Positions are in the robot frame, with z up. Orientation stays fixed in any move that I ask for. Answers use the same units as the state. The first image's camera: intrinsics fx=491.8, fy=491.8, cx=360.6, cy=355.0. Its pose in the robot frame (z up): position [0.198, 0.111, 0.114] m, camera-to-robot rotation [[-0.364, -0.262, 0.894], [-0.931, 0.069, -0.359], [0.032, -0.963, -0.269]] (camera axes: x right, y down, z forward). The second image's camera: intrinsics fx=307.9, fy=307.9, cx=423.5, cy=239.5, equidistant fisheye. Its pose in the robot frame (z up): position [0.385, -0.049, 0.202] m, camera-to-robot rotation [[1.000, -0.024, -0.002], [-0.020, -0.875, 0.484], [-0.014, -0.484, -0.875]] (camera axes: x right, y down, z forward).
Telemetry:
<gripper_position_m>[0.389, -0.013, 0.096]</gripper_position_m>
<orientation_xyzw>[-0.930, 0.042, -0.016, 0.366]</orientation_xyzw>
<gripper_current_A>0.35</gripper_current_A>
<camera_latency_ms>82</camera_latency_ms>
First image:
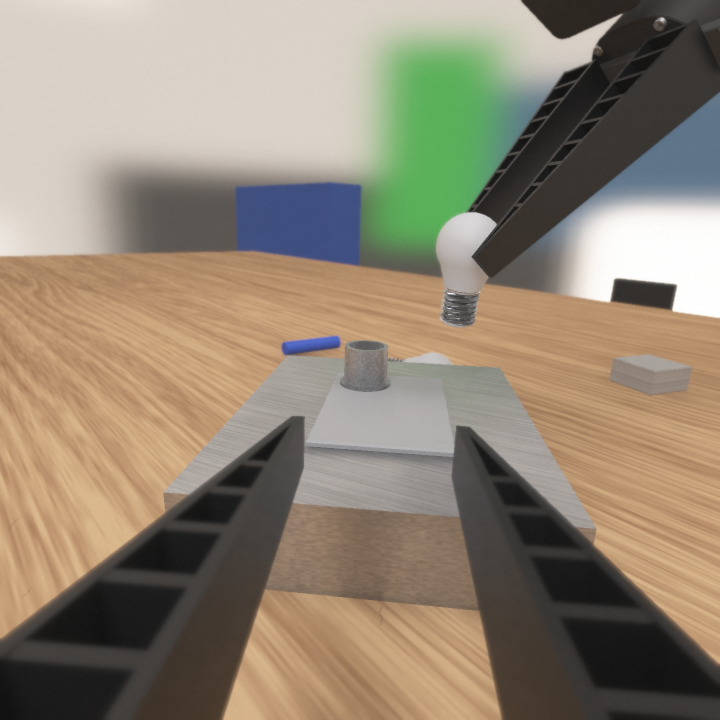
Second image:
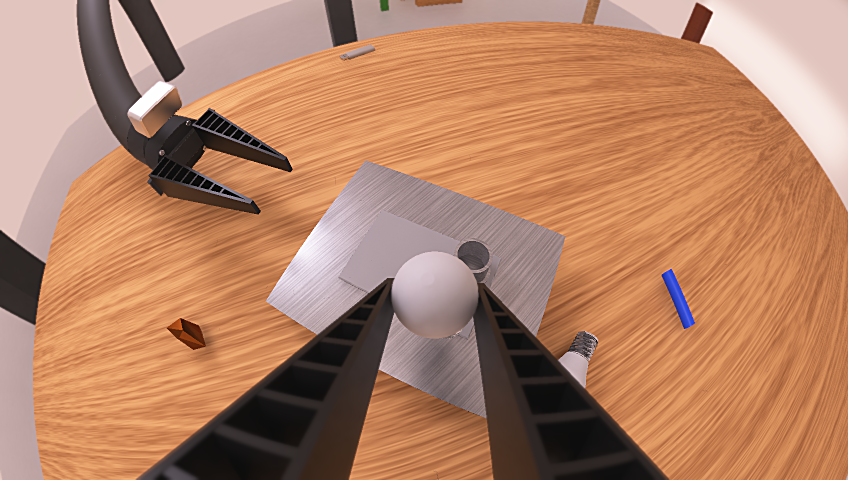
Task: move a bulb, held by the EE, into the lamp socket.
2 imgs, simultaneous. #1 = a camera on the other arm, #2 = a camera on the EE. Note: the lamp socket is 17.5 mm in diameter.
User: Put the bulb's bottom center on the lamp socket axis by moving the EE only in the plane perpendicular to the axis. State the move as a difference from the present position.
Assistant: [0.017, 0.039, 0.000]
